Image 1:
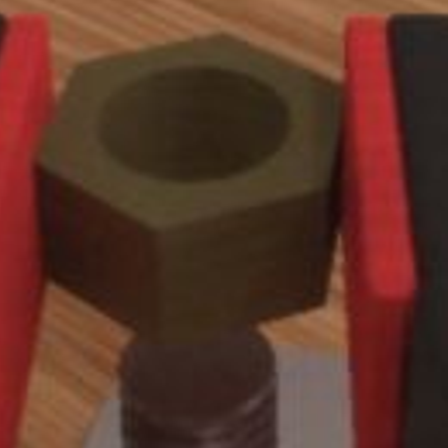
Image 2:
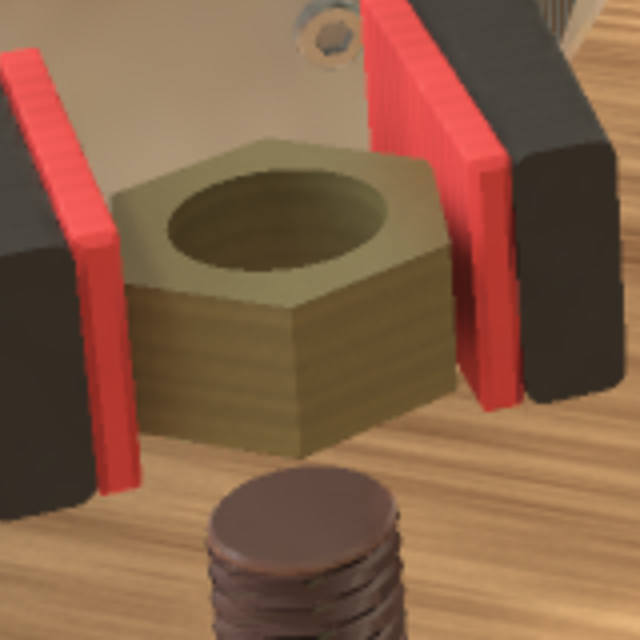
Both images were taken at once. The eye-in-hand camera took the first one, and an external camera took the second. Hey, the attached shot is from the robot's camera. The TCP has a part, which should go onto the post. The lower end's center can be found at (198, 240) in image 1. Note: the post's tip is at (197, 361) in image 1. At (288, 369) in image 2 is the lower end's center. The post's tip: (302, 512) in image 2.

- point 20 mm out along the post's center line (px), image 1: (188, 87)
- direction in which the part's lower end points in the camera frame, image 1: [0.00, 0.88, 0.48]
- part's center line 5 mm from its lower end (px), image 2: (282, 281)
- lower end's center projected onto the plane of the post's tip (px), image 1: (202, 353)
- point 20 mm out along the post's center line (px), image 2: (275, 163)
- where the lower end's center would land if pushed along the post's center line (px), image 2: (300, 520)

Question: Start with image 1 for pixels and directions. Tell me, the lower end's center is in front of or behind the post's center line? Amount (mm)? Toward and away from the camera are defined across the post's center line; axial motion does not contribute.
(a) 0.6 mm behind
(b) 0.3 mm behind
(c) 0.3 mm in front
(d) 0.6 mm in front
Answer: a

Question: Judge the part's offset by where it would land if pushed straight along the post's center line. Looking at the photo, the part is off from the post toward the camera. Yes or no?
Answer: No

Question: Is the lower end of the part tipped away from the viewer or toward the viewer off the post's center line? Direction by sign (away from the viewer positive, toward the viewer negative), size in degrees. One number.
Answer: 0
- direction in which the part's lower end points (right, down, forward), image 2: [-0.01, 0.94, 0.34]
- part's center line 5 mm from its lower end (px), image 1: (196, 171)

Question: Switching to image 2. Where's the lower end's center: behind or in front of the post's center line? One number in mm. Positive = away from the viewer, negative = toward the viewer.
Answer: -0.7
